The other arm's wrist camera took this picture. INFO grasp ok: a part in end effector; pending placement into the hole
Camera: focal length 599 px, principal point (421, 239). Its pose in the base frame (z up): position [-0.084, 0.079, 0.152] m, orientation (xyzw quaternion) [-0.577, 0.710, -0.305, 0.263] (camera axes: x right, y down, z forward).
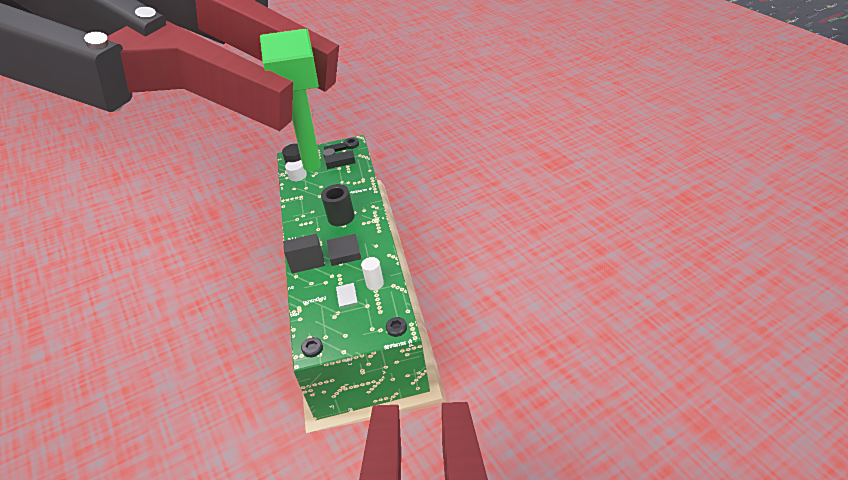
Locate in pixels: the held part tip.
(311, 165)
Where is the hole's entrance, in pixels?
(334, 192)
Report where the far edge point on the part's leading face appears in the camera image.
(310, 159)
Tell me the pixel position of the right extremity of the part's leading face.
(320, 163)
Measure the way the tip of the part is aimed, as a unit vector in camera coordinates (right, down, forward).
[0.01, 0.62, 0.78]
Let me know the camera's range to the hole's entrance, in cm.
19.0 cm
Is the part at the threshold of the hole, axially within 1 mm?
no
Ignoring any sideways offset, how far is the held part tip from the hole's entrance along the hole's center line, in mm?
12.4 mm
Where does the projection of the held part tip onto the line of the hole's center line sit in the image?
(326, 160)
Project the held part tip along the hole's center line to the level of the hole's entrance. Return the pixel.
(320, 197)
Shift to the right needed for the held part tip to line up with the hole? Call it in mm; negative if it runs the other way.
4.5
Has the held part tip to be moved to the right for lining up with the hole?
yes
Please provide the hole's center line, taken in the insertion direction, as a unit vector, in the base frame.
[0.00, -0.08, -1.00]
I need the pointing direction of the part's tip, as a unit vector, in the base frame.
[0.15, -0.02, -0.99]
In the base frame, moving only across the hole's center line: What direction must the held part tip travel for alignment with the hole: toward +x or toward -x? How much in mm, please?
+x, 0.7 mm
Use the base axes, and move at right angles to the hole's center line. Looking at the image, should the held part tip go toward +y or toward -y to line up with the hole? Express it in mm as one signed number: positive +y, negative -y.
-4.4
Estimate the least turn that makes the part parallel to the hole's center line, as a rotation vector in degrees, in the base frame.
[-4, 9, -1]
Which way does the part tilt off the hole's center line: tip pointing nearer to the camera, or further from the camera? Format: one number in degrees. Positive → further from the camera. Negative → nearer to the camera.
9
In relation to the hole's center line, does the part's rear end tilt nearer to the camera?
yes
